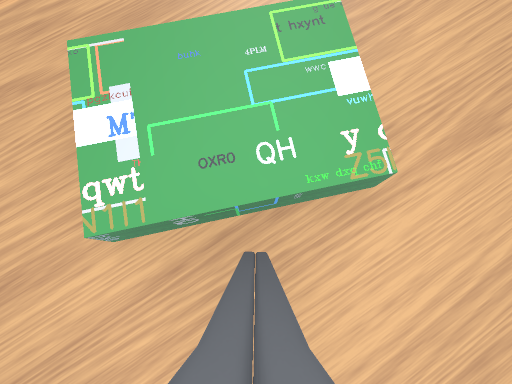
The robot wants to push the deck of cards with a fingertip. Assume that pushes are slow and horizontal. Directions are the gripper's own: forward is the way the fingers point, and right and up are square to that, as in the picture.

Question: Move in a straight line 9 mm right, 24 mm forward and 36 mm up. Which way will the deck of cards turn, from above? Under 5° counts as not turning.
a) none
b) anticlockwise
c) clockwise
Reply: b

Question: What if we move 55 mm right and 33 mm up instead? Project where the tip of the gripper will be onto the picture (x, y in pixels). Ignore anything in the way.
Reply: (448, 172)

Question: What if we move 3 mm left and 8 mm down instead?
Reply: (246, 286)
